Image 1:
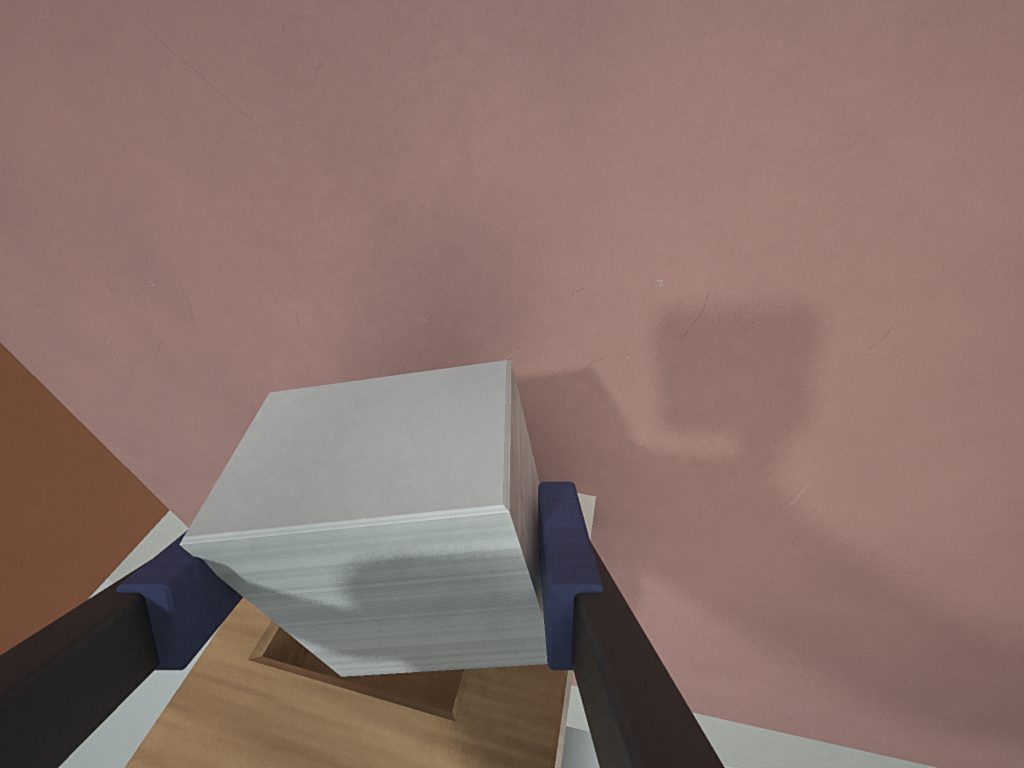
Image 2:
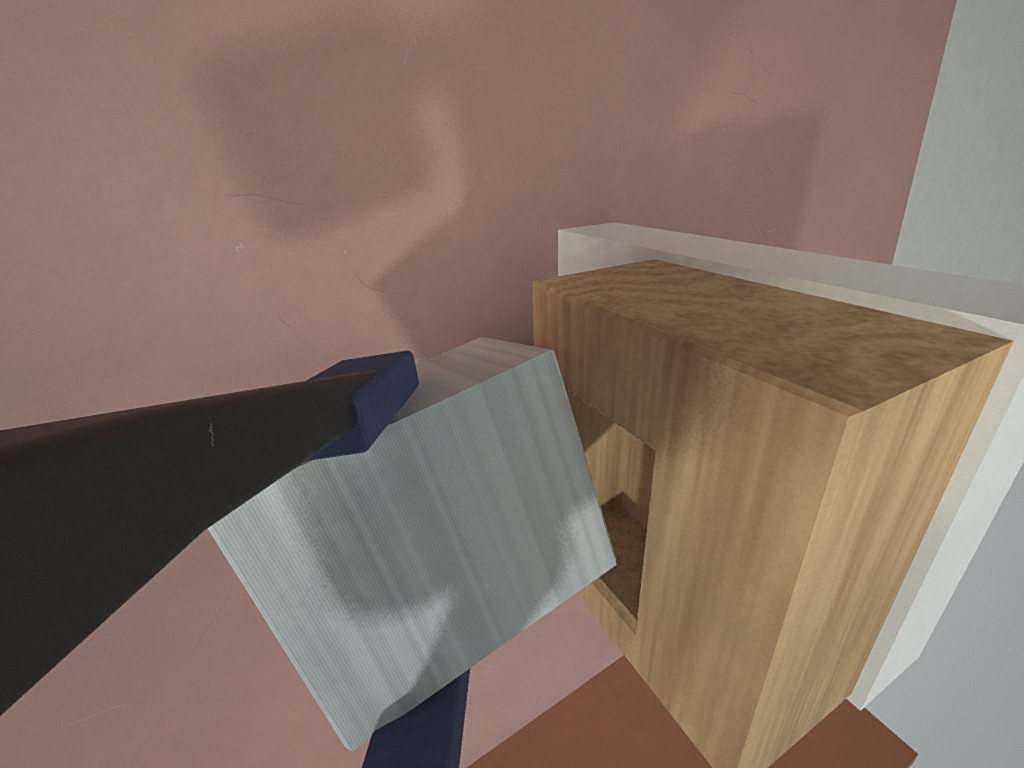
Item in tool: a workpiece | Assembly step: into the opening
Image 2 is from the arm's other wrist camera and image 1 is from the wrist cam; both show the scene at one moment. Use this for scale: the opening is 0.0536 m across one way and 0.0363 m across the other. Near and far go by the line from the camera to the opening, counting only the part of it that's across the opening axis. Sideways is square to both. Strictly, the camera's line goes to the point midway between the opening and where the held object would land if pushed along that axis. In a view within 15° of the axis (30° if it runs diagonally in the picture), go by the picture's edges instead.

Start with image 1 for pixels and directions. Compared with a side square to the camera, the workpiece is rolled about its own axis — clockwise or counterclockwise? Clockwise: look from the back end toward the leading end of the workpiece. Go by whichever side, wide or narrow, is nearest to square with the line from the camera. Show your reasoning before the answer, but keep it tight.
Across its leading end, its midline runs from (364,603) to (550,589)
Square to the camera, that would run from (366,660) to (532,540)
So it's rolled about 34° clockwise
So: clockwise
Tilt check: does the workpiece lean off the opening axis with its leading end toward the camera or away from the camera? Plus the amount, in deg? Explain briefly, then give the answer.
If it were straight, the workpiece would be seen about 25° from end-on
It's seen about 29° from end-on
Its back end leans 29 - 25 = 4° away from the camera, so its leading end points toward the camera
So: toward, 4 deg
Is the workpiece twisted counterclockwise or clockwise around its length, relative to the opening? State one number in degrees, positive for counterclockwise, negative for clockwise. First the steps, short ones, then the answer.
Across its leading end, its midline runs from (364,603) to (550,589)
Matched to the opening, that would run from (371,582) to (548,612)
So it's rolled about 13° counterclockwise
So: +13
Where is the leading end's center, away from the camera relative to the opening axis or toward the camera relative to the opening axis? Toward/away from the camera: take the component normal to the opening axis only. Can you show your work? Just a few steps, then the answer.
Image 1: leading end at (455,596), opening at (382,609)
Image 2: leading end at (547,441), opening at (591,502)
Let g be the gap along the axis, d the offset away from image 1's camera, and s the offset to the right in image 1
s ≈ 18.8 mm
In image 1 it looks -6.7 mm out along the axis: 0.45 g + 0.89 d - 0.12 s = -6.7
In image 2 it looks 3.8 mm out along the axis: 0.88 g + 0.46 d - 0.07 s = 3.8
Solving: g = 11.4 mm, d = -10.8 mm
So: toward
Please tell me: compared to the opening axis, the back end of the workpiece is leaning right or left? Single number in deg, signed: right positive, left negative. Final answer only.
-9
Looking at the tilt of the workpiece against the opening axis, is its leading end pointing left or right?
right
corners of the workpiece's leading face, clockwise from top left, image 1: (377,546), (547,530), (554,660), (347,673)
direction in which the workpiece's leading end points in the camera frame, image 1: [0.17, 0.74, 0.64]
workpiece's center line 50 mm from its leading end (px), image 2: (346,551)
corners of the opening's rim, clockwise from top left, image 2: (554,387), (648,453), (631,623), (555,535)
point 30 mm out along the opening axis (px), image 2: (489,546)
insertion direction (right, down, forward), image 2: [0.88, -0.24, 0.41]
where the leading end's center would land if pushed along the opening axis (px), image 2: (585,428)
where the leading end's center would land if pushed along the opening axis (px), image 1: (458,614)
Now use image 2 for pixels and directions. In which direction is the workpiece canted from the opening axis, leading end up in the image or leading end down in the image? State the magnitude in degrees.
up, 8 deg
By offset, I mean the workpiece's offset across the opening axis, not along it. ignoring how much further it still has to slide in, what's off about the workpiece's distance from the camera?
it's too close
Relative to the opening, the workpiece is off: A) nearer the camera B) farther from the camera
A
